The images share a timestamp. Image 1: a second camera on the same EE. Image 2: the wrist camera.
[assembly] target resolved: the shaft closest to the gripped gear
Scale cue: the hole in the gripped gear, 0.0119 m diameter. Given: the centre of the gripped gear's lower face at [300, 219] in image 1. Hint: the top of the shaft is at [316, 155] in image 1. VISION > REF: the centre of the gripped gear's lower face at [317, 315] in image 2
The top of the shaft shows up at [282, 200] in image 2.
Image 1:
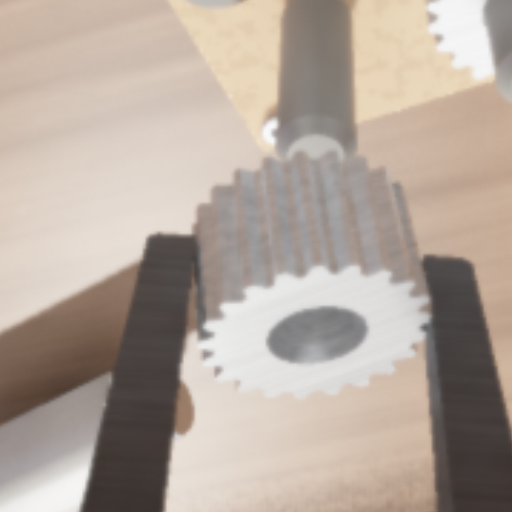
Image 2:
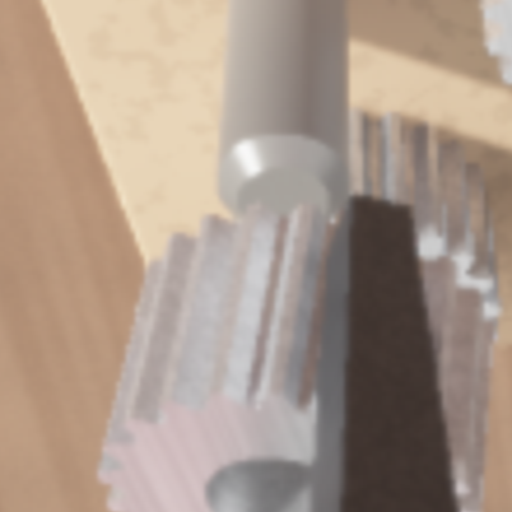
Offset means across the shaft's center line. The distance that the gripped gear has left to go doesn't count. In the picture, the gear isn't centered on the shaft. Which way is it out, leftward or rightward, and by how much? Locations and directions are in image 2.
Rightward, 3 mm
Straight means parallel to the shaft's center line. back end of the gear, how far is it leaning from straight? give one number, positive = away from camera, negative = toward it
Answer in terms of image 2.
+7.2°
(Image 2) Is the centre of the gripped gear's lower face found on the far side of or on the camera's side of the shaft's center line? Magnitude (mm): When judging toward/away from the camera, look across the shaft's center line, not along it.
Camera's side, 1 mm
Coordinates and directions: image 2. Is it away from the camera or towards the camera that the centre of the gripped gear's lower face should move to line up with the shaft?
Away
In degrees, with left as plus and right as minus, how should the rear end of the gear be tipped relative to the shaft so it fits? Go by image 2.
-7.6°
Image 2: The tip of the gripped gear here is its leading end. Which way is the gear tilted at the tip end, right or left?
Right
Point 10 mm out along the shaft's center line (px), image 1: [315, 213]
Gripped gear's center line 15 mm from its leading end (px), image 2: [288, 499]
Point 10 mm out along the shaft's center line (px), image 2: [280, 294]
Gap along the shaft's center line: 13 mm
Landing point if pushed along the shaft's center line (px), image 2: [317, 188]
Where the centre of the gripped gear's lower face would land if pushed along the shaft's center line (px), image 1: [301, 141]
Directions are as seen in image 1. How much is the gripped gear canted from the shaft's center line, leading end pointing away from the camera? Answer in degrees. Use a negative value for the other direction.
-6.3
